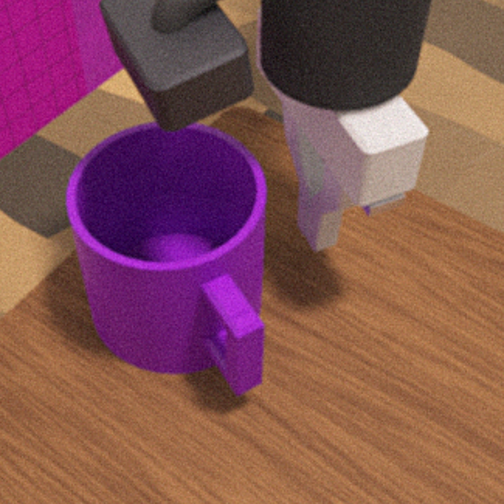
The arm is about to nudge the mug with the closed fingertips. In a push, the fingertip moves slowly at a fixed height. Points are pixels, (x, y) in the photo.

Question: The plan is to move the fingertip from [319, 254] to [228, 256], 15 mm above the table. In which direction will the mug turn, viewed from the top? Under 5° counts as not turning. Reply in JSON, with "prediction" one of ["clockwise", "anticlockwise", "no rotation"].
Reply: {"prediction": "anticlockwise"}
